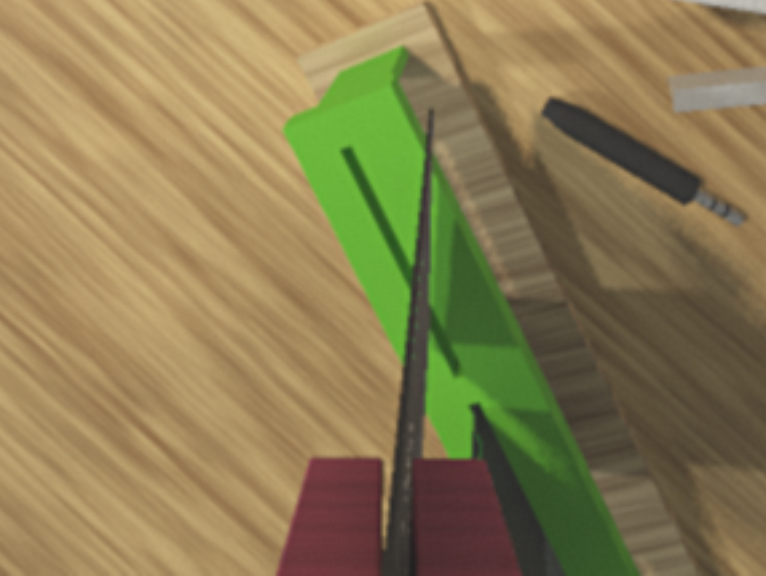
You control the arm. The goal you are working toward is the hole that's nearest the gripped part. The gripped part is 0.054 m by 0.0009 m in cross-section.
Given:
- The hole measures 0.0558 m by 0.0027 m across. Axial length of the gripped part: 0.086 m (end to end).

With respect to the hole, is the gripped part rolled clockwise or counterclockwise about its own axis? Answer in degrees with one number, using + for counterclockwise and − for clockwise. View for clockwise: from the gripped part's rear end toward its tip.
-26

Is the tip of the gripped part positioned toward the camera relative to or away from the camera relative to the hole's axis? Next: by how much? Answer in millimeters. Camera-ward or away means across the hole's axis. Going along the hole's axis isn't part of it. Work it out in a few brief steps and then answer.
Tip at (429, 233), hole at (403, 264)
Gap along the axis ≈ 2.5 mm
Pushed straight in, it lands at (430, 226)
Its miss has a component of 43.6 px toward the camera
Scale that way ≈ 4.34 px/mm
Offset = 43.6 / 4.34 = 10.0 mm
Answer: Toward, 10.0 mm

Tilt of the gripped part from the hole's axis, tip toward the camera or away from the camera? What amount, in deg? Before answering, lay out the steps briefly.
Tip at (429, 233)
50 mm back along its center line: (411, 470)
If it were straight, that would be at (388, 459)
The difference has a component of 4.6 px away from the camera
At about 6.4 px/mm, that's 4.6 / 6.4 = 0.7 mm
Its rear end leans asin(0.7 / 50) = 1° that way, so its tip points toward the camera
Answer: Toward, 1 degree

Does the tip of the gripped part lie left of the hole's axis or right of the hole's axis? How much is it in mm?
Right, 3.8 mm

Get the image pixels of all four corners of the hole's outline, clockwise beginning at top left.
(339, 149), (350, 145), (466, 375), (454, 379)

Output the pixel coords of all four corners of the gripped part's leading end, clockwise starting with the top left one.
(429, 115), (433, 115), (429, 343), (424, 343)

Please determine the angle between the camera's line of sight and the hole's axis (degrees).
36 degrees

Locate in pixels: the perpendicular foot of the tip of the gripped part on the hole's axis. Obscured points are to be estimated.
(401, 272)

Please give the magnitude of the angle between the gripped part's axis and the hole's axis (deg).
4 degrees
